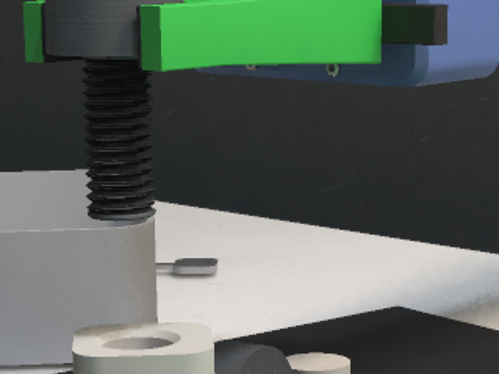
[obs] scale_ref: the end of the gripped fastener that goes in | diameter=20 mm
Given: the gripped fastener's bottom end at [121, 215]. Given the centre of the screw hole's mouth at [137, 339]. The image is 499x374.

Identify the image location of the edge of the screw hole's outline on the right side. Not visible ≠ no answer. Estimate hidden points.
[173, 337]
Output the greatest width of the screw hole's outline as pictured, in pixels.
73 px
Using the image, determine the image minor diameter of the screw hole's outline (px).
17 px
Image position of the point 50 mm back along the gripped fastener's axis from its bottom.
[115, 34]
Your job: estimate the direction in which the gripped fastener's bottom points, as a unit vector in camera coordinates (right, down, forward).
[0.02, 0.97, 0.26]
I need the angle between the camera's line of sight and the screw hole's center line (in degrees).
76°
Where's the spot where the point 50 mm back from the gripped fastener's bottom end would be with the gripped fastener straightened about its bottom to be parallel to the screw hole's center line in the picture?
[115, 34]
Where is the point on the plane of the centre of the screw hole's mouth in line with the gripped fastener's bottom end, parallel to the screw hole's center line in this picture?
[126, 341]
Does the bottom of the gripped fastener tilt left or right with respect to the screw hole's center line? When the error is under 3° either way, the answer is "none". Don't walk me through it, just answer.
none
